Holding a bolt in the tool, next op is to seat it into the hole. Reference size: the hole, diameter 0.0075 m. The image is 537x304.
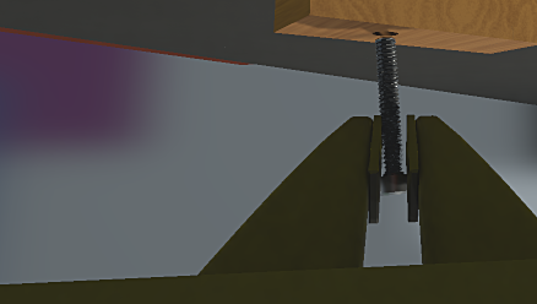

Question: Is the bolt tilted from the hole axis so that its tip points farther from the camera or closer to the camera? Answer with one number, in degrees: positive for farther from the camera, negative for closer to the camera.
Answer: 7

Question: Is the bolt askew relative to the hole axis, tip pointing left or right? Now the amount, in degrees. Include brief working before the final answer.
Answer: Tip at [385, 39]
30 mm back along its center line: [391, 146]
If it were straight, that would be at [383, 146]
The difference has a component of 8.0 px right
At about 3.7 px/mm, that's 8.0 / 3.7 = 2.2 mm
Its tail end leans asin(2.2 / 30) = 4° that way, so its tip points left
=> 4 degrees left
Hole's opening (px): [385, 33]
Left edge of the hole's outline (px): [372, 33]
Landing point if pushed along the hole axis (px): [385, 34]
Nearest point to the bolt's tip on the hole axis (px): [385, 38]
